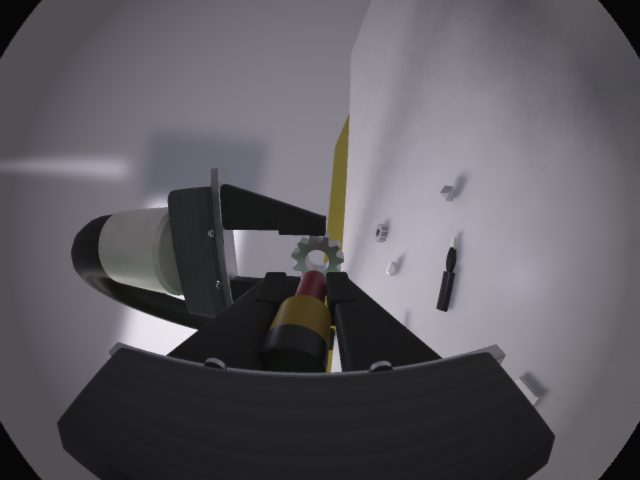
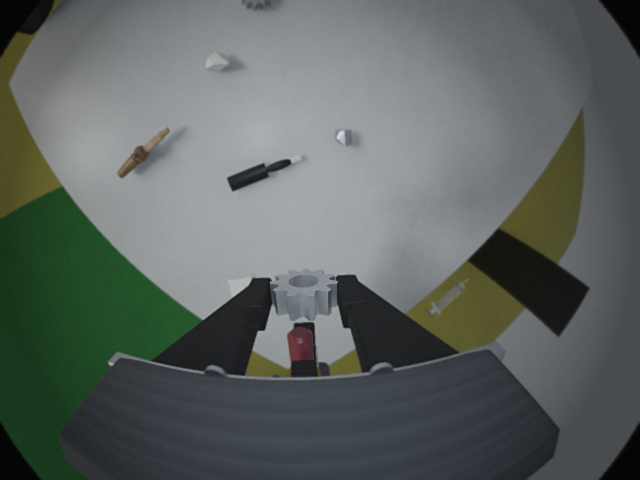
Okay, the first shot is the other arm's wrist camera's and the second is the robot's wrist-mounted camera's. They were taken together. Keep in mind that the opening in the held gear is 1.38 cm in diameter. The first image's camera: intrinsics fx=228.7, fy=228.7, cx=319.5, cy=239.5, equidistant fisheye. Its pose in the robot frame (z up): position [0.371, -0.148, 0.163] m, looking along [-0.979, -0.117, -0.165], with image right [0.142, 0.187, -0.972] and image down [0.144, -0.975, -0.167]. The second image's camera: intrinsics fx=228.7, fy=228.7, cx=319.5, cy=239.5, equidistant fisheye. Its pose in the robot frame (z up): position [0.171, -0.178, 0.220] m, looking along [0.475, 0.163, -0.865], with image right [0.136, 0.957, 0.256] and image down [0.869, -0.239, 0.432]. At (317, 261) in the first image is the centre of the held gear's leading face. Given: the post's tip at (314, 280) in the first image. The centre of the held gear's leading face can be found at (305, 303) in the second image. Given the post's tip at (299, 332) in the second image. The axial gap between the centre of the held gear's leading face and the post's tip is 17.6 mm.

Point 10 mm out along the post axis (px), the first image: (316, 273)
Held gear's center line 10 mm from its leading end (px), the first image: (318, 255)
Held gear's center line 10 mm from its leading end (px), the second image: (303, 284)
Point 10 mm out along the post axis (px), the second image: (298, 316)
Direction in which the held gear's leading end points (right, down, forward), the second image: [0.03, 0.97, 0.25]
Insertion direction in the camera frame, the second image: [0.03, 0.97, 0.25]
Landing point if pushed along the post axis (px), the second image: (306, 332)
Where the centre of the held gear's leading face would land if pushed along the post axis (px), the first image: (313, 274)

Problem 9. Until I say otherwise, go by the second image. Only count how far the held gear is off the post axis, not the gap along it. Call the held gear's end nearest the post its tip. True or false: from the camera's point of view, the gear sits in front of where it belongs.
True

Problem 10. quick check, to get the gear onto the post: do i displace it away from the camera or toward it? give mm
away from the camera, 0.9 mm
